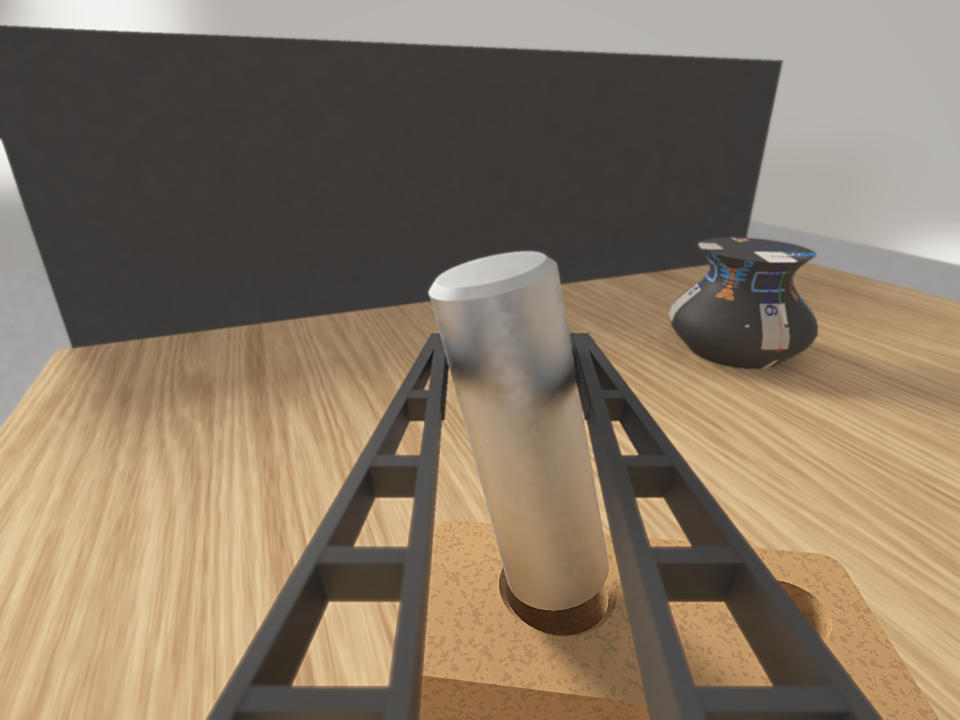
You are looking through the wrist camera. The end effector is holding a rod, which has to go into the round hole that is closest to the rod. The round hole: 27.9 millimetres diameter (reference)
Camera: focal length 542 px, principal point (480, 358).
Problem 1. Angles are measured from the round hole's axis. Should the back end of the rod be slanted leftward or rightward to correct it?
It should be slanted rightward.
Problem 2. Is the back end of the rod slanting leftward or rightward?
It slants leftward.
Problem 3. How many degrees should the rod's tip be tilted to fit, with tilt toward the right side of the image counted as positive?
-13°
